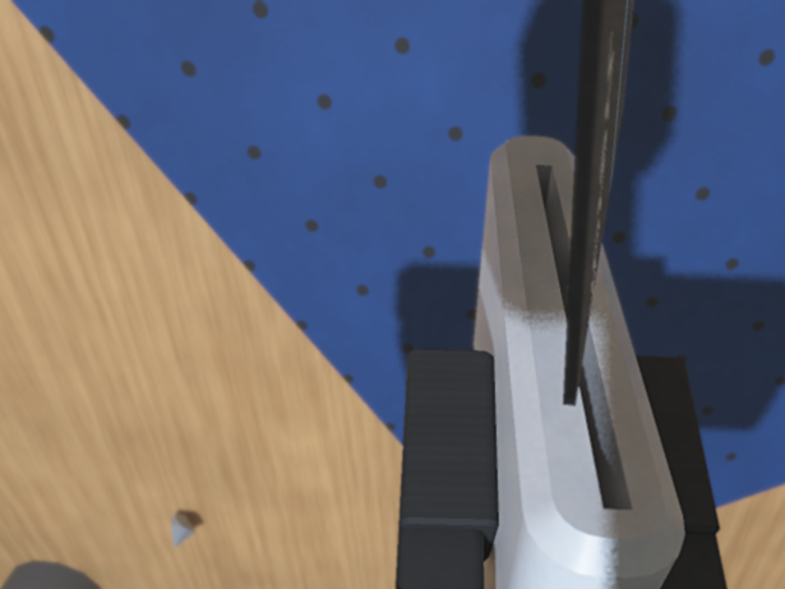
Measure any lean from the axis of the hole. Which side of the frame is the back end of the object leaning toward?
Left

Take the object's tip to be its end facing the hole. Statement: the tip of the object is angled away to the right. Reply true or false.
true

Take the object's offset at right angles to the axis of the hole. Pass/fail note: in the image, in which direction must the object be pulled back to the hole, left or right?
Left

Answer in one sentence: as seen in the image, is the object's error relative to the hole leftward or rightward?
Its error is rightward.

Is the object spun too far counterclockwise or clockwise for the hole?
Clockwise

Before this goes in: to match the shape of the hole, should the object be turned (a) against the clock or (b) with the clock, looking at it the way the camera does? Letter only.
a

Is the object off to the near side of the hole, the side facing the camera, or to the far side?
far
